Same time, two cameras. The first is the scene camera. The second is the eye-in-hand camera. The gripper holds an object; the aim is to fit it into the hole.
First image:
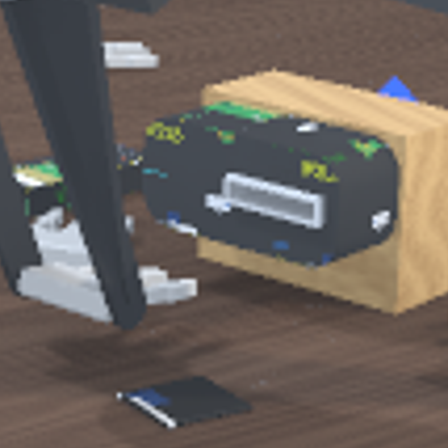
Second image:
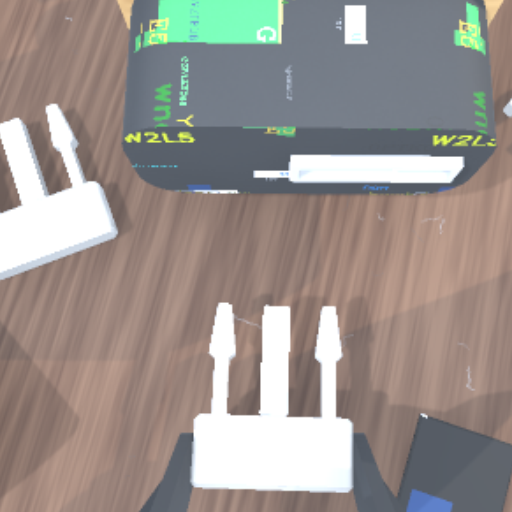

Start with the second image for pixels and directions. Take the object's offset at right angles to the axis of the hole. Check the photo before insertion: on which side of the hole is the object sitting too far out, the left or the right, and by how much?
The left, 21 mm
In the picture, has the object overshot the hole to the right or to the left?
It has overshot to the left.
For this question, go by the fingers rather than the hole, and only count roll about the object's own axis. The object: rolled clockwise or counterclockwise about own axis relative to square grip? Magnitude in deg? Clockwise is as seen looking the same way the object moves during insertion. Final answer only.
0 degrees
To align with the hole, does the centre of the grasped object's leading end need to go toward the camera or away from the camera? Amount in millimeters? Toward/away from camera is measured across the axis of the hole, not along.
19 mm toward
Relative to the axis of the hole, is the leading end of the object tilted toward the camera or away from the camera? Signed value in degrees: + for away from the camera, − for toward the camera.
6
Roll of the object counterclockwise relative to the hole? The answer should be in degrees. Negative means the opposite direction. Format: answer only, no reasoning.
0
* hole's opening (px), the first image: (270, 201)
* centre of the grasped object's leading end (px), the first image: (160, 277)
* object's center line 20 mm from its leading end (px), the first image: (111, 286)
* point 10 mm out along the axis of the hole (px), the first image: (248, 208)
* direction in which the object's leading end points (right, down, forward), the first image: [0.58, -0.16, 0.80]
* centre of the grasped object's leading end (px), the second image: (276, 307)
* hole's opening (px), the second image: (373, 175)
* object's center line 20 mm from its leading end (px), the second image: (274, 395)
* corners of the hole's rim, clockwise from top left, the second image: (299, 169), (453, 170), (445, 180), (297, 179)
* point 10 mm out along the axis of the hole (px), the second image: (375, 222)
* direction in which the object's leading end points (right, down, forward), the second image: [0.03, -0.95, 0.31]
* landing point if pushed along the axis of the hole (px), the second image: (277, 208)
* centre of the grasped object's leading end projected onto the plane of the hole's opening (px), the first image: (215, 257)
